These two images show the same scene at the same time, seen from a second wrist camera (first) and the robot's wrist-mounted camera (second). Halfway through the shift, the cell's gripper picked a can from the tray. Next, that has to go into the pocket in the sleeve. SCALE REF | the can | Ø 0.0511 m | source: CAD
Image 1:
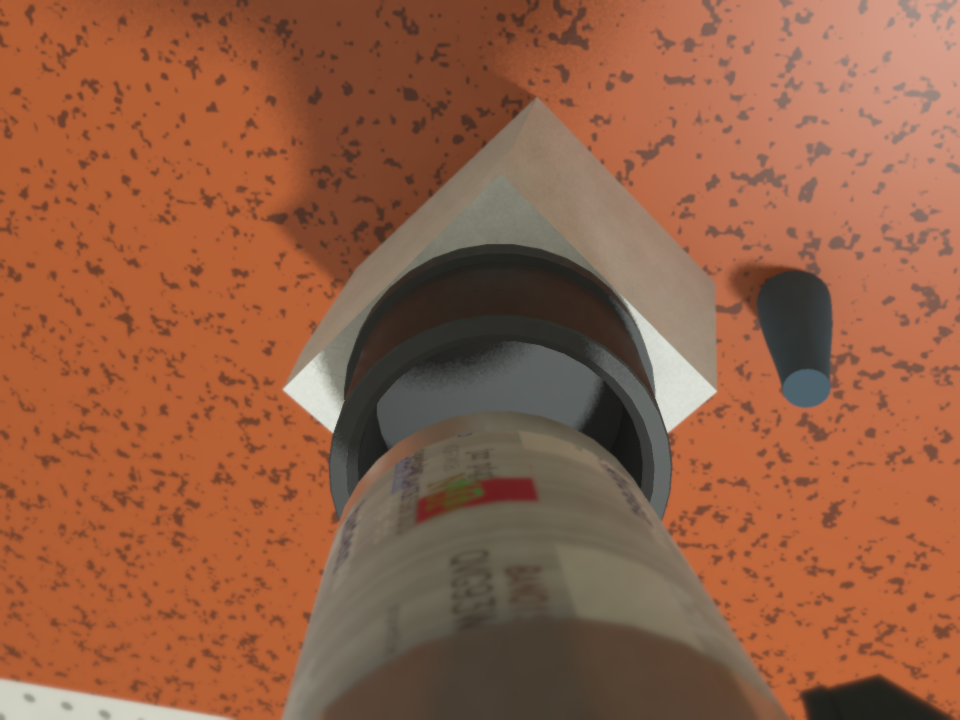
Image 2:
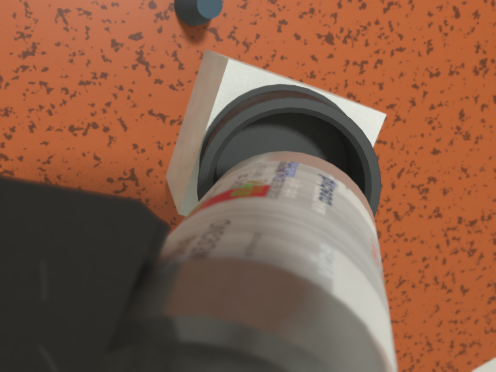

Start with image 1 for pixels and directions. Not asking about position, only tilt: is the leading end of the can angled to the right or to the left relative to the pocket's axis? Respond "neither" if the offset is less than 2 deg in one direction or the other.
Left
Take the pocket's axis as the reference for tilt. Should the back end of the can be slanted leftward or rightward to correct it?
It should be slanted leftward.
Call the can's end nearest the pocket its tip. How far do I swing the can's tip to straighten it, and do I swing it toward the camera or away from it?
11°, toward the camera
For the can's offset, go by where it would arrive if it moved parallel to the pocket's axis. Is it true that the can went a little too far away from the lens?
No
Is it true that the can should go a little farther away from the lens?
Yes
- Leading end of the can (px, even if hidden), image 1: [495, 566]
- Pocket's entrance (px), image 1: [499, 478]
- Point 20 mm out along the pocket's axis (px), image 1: [500, 532]
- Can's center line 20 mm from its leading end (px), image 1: [504, 622]
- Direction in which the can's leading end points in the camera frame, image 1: [-0.04, -0.18, 0.98]
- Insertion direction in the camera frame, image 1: [0.01, -0.36, 0.93]
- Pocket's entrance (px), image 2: [289, 190]
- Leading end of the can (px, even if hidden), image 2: [286, 235]
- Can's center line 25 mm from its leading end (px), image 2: [275, 272]
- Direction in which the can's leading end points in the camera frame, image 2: [0.18, -0.28, 0.94]
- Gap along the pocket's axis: 39 mm
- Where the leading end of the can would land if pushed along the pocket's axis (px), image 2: [276, 198]
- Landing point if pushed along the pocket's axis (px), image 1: [495, 453]
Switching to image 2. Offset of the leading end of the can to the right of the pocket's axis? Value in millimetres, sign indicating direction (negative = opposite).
-5
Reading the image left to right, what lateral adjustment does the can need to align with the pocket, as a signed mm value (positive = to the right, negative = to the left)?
+5 mm
